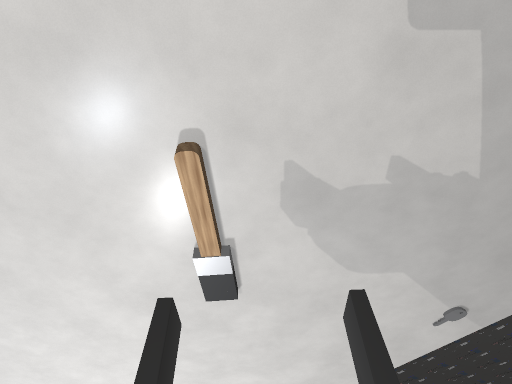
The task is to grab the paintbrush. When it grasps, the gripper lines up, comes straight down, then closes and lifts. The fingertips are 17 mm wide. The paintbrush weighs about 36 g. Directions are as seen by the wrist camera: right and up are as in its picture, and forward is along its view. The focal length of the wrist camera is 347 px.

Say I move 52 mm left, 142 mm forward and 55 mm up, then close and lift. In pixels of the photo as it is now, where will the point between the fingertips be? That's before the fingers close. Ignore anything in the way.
[188, 172]

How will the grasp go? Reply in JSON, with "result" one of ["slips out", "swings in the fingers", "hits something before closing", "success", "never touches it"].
{"result": "success"}

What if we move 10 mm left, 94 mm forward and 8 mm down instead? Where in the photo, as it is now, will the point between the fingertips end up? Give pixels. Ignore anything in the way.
[242, 270]

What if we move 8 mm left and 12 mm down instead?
[239, 343]

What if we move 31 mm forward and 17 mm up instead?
[260, 244]

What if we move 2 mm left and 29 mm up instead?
[255, 223]
